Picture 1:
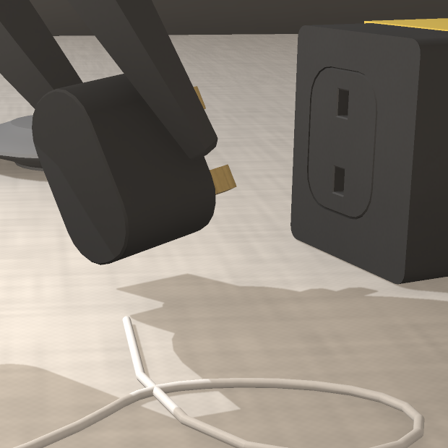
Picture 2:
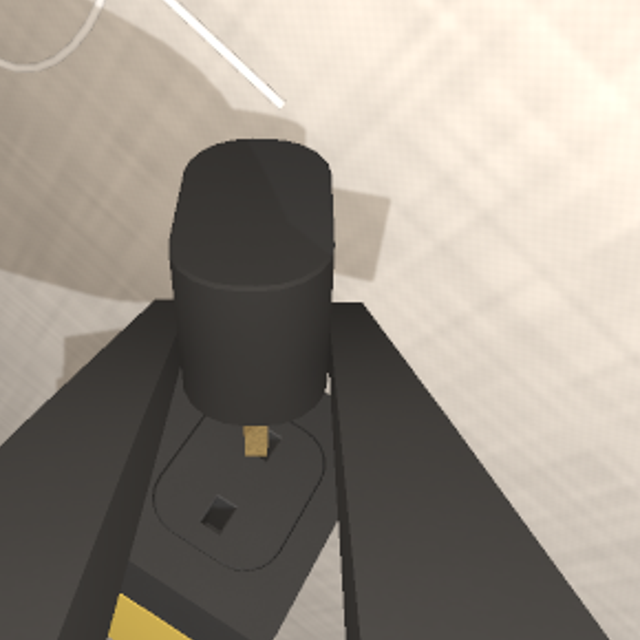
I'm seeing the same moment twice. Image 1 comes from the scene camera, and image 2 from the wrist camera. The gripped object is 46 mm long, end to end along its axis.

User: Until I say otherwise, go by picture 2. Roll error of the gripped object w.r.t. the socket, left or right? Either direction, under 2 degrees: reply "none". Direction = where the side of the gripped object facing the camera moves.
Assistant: Right
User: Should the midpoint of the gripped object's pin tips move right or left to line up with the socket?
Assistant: Right
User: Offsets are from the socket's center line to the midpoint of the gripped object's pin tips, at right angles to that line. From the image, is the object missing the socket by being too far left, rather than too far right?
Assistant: Yes
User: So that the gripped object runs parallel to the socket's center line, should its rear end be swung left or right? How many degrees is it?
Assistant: Right, 16.4 degrees
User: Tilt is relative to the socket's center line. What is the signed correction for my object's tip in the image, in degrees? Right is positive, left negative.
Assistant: -16.4°
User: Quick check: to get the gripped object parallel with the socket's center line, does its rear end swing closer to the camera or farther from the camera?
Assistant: Closer
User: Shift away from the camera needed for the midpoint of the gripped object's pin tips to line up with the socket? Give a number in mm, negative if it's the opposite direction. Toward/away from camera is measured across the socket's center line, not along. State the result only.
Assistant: 4.2
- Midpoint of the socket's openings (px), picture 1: (340, 142)
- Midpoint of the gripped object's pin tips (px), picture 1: (213, 138)
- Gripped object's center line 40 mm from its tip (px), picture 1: (96, 173)
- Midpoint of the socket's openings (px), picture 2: (242, 477)
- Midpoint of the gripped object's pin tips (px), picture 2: (259, 400)
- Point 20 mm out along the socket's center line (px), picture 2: (259, 439)
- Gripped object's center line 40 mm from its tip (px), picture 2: (255, 233)
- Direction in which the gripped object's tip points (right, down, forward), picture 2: [0.00, 0.76, 0.65]
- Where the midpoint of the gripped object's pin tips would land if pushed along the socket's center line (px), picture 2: (223, 487)
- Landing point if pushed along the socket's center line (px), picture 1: (346, 127)
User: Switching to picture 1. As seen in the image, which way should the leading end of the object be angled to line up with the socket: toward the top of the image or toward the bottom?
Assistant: bottom
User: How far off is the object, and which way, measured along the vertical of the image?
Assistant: 4.0 mm toward the top
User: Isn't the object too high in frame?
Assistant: Yes
